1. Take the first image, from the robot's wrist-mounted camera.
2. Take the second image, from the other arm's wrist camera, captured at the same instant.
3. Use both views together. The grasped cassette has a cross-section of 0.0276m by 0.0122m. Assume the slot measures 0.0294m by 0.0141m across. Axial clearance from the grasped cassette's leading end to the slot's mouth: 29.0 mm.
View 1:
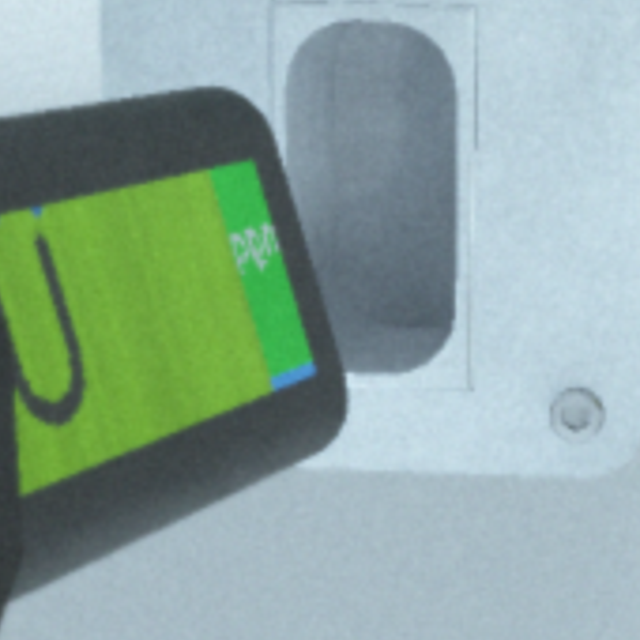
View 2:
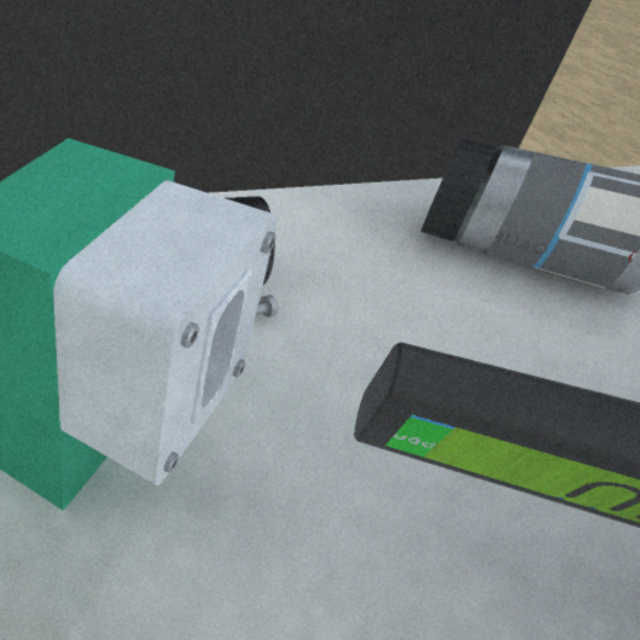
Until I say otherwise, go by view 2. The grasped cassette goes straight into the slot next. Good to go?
No. Swing the grasped cassette's back end 8 degrees down in the image and 10 degrees toward the camera, pivoting on its tip. Twist it 18 degrees clockwise, as seen from its back end. Move the grasped cassette 4.2 mm down in the image and 1.8 mm toward the camera. Then push it straight in.
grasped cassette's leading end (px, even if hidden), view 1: [238, 277]
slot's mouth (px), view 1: [371, 199]
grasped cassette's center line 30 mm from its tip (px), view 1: [19, 346]
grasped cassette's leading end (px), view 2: [374, 393]
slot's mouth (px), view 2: [222, 351]
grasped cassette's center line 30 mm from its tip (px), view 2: [558, 445]
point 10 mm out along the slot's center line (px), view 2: [267, 371]
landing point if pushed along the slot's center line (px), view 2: [232, 333]
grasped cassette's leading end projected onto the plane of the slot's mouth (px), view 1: [319, 219]
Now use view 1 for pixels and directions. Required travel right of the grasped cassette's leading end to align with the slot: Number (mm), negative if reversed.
4.3
